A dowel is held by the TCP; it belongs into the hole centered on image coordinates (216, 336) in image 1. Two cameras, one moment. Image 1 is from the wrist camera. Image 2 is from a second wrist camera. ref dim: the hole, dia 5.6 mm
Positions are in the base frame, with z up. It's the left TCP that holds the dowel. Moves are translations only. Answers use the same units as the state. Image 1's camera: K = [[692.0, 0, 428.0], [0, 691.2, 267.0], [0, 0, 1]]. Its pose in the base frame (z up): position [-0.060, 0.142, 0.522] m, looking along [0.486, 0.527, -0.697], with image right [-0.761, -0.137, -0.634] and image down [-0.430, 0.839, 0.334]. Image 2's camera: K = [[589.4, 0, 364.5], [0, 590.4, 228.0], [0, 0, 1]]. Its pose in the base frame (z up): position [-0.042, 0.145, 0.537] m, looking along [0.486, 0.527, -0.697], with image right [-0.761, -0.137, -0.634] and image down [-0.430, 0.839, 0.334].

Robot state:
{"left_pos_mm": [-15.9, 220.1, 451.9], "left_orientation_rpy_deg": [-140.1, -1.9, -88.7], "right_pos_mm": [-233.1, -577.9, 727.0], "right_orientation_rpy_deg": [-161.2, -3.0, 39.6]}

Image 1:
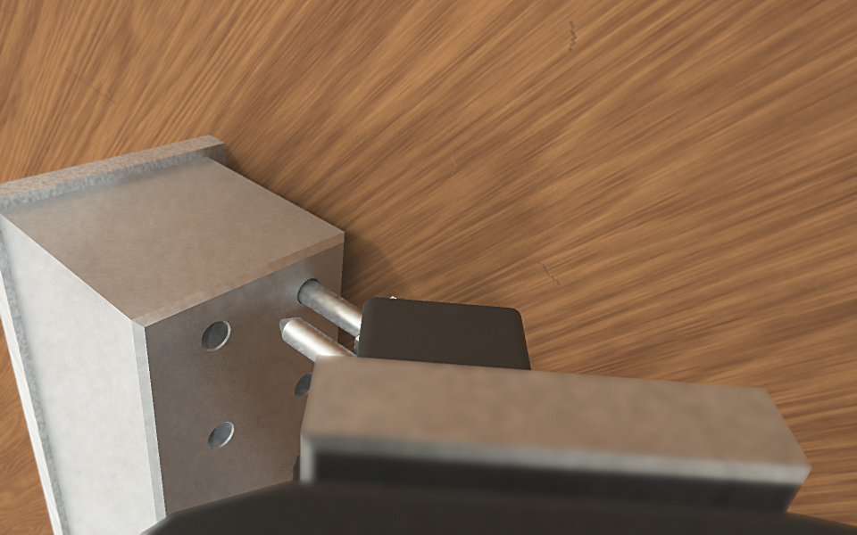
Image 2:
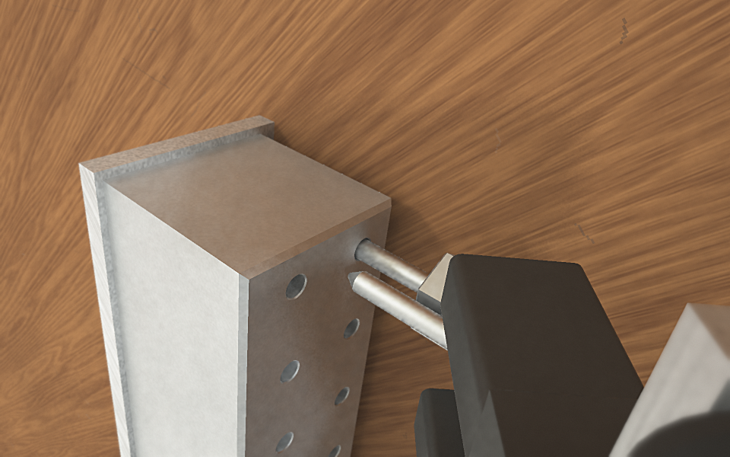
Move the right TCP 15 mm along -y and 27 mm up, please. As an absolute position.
[-233.1, -592.9, 754.0]
